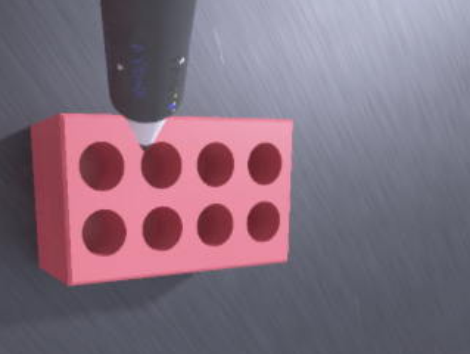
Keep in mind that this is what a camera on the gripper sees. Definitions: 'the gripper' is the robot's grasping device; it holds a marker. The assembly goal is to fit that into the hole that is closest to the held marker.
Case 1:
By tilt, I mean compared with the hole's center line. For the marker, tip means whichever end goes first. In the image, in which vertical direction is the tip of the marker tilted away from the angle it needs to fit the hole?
Down

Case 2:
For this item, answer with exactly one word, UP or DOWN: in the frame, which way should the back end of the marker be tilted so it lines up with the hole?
DOWN

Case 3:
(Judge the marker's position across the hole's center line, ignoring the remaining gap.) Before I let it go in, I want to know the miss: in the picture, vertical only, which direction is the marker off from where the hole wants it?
Up

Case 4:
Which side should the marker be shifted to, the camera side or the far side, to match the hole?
The far side, 4 mm.

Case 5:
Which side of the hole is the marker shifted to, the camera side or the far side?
The camera side, 4 mm.

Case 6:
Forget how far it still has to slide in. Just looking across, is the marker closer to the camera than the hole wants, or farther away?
closer

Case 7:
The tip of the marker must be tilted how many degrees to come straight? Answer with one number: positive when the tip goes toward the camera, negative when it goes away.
+22°

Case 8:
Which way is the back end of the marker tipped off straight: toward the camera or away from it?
The back end is tipped toward the camera.
